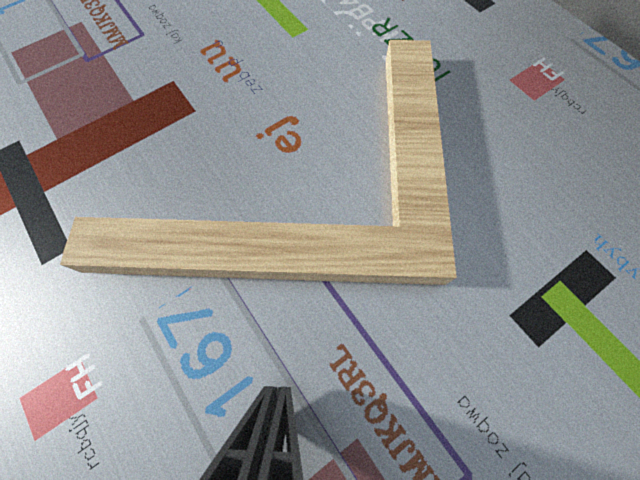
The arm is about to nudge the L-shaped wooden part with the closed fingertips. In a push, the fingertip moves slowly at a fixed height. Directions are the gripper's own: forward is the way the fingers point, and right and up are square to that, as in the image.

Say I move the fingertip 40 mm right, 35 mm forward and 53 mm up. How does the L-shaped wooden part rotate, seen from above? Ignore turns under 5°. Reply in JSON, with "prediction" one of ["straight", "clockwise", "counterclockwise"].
{"prediction": "counterclockwise"}
